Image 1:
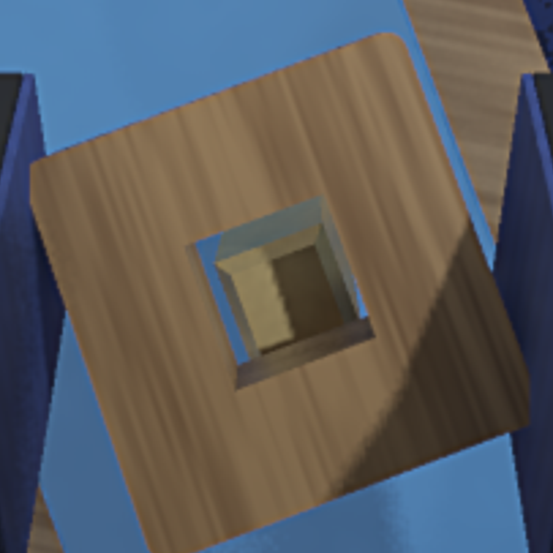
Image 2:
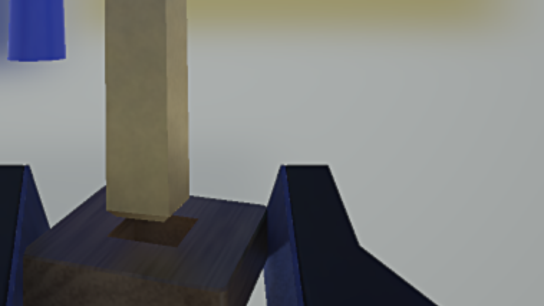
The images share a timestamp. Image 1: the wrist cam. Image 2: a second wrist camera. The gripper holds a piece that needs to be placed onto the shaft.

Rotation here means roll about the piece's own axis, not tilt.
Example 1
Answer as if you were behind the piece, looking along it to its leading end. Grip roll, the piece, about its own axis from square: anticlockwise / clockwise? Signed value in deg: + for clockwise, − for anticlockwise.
-20
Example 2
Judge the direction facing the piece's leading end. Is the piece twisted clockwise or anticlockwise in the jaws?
Clockwise
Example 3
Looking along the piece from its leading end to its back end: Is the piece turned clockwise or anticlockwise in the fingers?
Clockwise
